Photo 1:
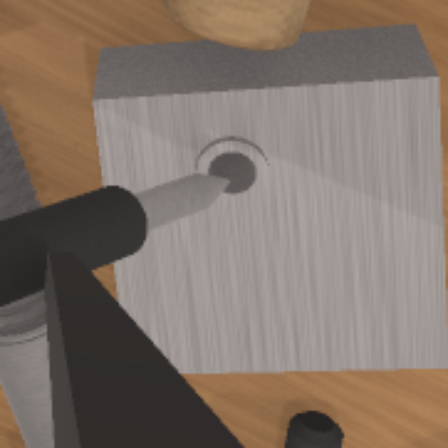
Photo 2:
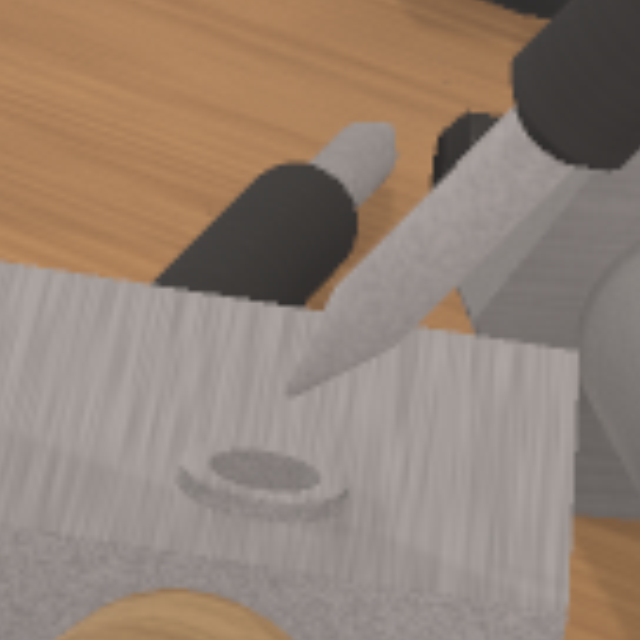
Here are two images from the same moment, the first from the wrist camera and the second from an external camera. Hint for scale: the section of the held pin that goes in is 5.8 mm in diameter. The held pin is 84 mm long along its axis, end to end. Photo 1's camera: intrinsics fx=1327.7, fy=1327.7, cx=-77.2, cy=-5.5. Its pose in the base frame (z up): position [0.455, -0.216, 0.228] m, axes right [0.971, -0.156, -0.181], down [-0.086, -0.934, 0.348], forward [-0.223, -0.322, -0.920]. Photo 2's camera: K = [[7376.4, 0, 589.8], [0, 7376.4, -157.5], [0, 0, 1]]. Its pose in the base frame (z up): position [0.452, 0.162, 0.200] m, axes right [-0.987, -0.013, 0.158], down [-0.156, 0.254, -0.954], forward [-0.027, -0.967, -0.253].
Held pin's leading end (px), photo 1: (227, 181)
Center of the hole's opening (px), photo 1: (232, 173)
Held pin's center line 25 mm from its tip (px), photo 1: (141, 212)
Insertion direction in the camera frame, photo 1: [0.18, -0.35, 0.92]
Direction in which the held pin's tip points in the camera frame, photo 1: [0.68, -0.08, 0.73]
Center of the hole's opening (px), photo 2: (265, 470)
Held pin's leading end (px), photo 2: (289, 393)
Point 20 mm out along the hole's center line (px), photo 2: (307, 200)
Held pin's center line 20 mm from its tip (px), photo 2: (466, 215)
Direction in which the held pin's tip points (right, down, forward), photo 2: [-0.62, 0.64, 0.45]
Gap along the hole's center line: 6.6 mm
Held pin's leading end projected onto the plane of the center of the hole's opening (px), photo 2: (275, 482)
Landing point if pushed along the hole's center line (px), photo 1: (226, 162)
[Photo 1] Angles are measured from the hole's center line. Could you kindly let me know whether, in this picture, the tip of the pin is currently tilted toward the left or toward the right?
The tip is tilted toward the right.
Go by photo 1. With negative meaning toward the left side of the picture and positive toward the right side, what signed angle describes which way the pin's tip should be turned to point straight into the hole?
-30°
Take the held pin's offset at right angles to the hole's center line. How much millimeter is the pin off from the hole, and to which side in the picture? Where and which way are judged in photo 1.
0.9 mm to the left
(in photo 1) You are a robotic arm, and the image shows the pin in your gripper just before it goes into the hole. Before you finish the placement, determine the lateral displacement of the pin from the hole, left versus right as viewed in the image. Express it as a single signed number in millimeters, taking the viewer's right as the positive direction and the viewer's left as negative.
-0.9 mm
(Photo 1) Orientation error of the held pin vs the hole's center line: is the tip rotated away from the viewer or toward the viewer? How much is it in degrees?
17° away
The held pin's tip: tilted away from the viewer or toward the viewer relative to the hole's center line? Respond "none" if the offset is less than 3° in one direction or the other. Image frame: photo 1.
Away
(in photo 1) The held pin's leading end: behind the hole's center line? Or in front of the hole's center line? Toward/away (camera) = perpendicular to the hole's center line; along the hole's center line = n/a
In front
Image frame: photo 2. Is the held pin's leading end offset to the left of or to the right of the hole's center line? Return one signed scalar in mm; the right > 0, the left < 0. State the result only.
0.8
